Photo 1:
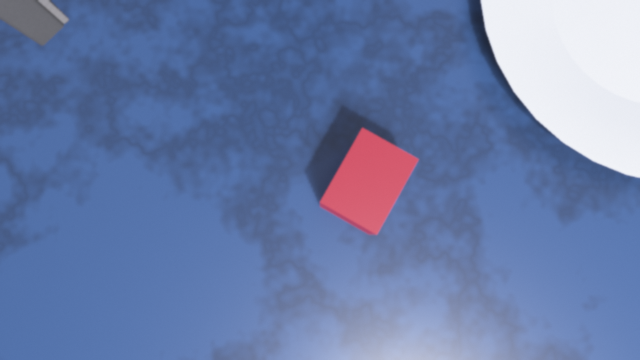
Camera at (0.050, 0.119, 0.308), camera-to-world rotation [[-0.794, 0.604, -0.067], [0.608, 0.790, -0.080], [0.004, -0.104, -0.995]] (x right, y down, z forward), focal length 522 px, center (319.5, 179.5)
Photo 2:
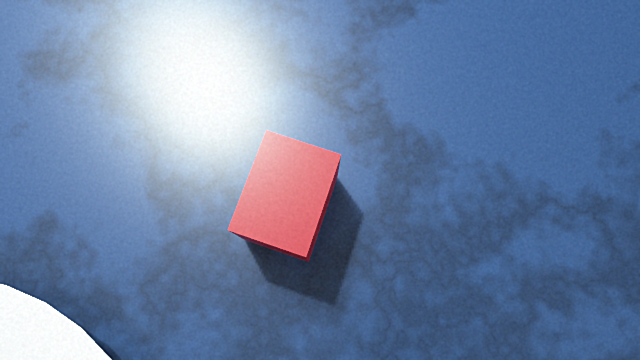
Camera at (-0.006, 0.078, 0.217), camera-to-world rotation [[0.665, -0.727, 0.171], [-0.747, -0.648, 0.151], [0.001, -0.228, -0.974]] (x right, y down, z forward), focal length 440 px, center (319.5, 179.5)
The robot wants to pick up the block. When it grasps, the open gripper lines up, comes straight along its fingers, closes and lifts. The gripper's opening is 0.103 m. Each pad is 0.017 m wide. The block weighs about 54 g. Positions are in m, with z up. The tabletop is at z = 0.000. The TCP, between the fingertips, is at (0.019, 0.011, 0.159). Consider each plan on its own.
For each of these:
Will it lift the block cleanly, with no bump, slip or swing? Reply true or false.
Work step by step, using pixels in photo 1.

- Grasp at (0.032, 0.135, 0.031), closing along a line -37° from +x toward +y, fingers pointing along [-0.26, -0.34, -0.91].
Open fingertips: (265, 238) and (461, 238)
Their height above the table: 0.031 m
Way in: clear.
The fingers overlap it by 0.007 m from their tips.
They meet a corner or a slope.
That's too steep for friction to hold.
Answer: false

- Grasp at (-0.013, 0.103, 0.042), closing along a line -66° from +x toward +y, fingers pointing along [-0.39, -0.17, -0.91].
Open fingertips: (308, 89) and (484, 183)
Their height above the table: 0.042 m
Way in: clear.
The fingers overlap it by 0.003 m from their tips.
Width at the pads: 0.032 m
Once gripped, the pads press on it head-on.
Weight: about 54 g
Center of mass: (365, 184)
The pads can hold that.
Answer: true

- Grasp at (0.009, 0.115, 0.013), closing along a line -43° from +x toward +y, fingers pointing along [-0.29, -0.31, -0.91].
Open fingertips: (280, 175) and (461, 194)
Their height above the table: 0.013 m
Way in: clear.
The fingers overlap it by 0.035 m from their tips.
Width at the pads: 0.043 m
Once gripped, the pads press on it head-on.
Weight: about 54 g
Center of mass: (365, 184)
The pads can hold that.
Answer: true

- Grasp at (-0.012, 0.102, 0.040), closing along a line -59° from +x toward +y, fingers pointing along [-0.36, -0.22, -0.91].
Open fingertips: (299, 101) and (484, 171)
Their height above the table: 0.040 m
Way in: clear.
The fingers overlap it by 0.005 m from their tips.
Width at the pads: 0.033 m
Once gripped, the pads press on it about 5° from head-on.
Weight: about 54 g
Center of mass: (365, 184)
The pads can hold that.
Answer: true

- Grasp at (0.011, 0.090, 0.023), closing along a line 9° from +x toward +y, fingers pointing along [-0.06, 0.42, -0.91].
Open fingertips: (276, 218) and (404, 86)
Their height above the table: 0.023 m
Way in: clear.
The fingers overlap it by 0.015 m from their tips.
They meet a corner or a slope.
That's too steep for friction to hold.
Answer: false
